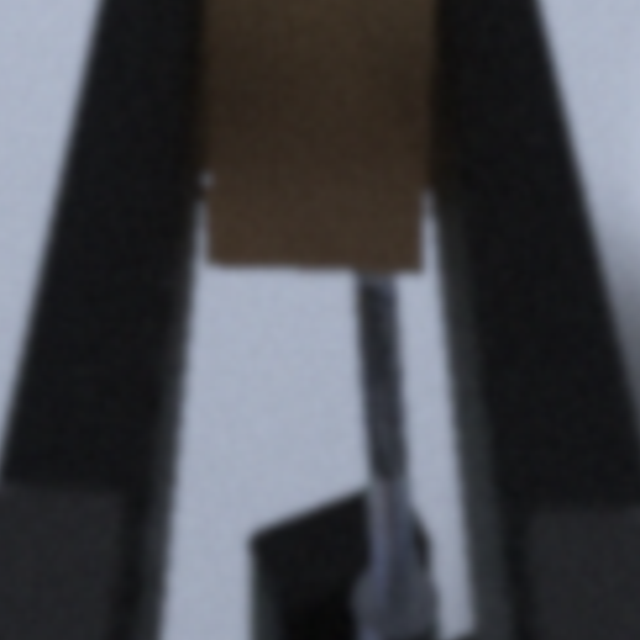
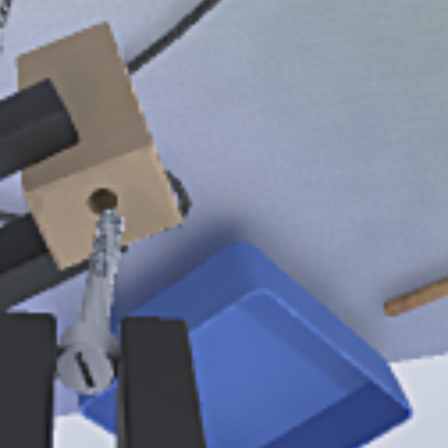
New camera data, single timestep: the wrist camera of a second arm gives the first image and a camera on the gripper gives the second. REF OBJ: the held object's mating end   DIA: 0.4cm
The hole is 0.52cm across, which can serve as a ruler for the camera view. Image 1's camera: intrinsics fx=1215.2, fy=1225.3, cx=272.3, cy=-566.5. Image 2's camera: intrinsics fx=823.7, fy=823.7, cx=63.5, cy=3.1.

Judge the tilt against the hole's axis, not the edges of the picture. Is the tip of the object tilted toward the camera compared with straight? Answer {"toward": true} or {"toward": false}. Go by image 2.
{"toward": false}

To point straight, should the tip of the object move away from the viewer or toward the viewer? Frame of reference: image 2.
toward

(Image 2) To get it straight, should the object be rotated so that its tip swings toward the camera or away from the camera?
Toward the camera

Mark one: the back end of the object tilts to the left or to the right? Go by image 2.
left

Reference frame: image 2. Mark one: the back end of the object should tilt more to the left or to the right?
right

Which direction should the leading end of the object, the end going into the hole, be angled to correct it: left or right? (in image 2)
left

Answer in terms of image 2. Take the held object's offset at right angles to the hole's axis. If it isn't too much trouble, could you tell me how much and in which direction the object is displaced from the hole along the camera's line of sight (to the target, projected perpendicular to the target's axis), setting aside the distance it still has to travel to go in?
4 mm toward the camera
